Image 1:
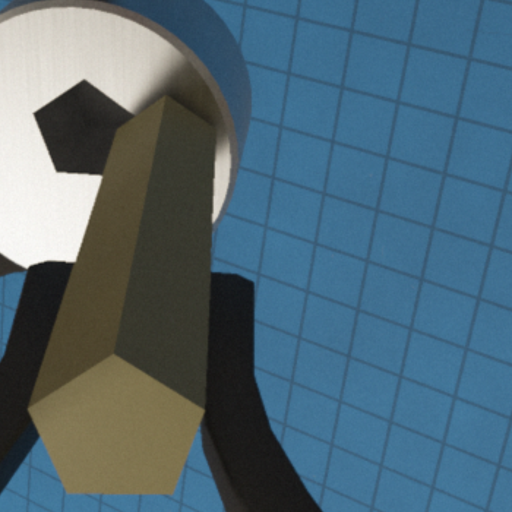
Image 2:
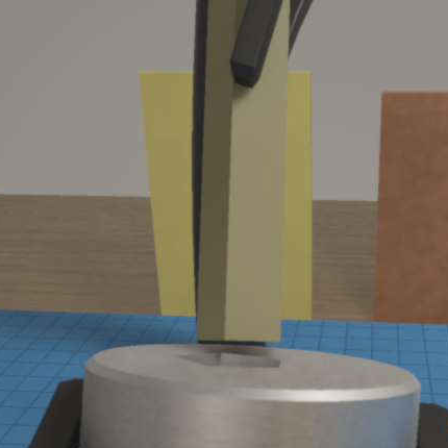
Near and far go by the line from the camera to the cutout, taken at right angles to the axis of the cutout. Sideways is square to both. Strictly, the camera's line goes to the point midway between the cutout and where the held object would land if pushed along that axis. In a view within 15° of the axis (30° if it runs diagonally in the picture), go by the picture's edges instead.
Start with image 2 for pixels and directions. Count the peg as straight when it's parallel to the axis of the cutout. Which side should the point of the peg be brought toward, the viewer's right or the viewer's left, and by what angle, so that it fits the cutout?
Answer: The viewer's left, 2°
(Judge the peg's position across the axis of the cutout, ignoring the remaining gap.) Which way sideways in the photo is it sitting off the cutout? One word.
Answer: right
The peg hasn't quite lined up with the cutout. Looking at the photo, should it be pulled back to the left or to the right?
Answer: It should be pulled back to the left.
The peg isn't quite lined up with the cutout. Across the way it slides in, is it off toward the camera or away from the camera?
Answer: away
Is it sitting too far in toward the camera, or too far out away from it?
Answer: Too far out away from it
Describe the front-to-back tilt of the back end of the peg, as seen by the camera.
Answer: Leaning away from the camera
